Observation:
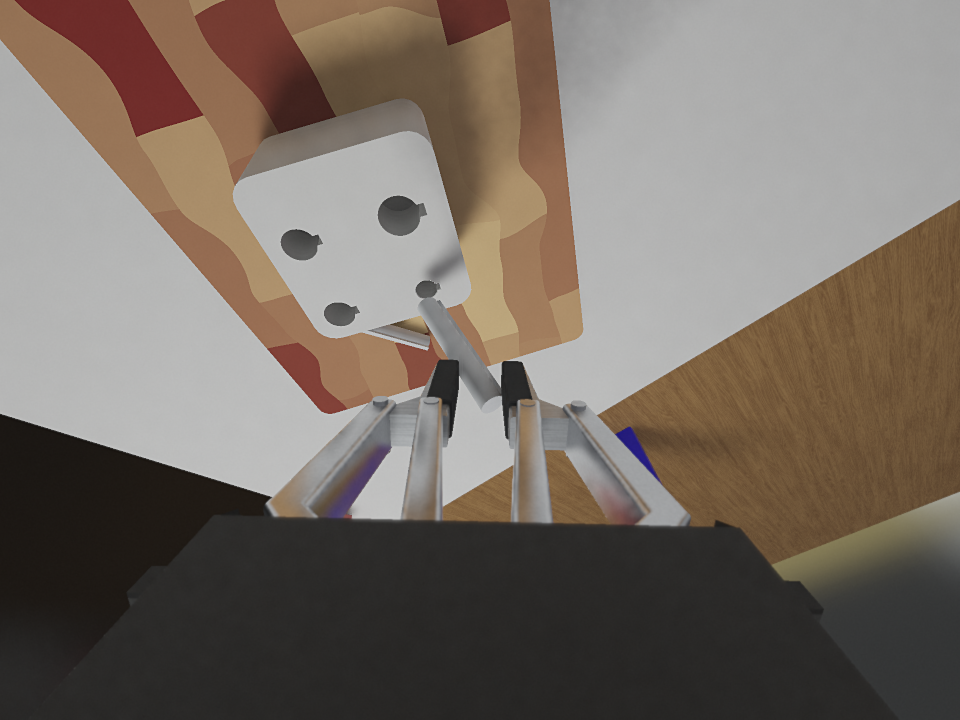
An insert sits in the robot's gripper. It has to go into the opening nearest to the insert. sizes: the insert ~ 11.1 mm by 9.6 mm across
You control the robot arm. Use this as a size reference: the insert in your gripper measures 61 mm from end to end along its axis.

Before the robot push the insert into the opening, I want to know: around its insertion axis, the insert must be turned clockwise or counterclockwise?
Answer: Counterclockwise

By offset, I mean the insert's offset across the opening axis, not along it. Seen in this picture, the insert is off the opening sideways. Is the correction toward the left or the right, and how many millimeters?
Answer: Toward the right, 0.7 mm

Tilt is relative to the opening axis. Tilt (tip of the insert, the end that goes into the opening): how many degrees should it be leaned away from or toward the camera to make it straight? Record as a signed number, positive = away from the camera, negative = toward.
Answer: 7.0°

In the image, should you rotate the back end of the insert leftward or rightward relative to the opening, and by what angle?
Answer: Leftward, 18.2°

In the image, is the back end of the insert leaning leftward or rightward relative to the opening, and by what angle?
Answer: Rightward, 18.2°
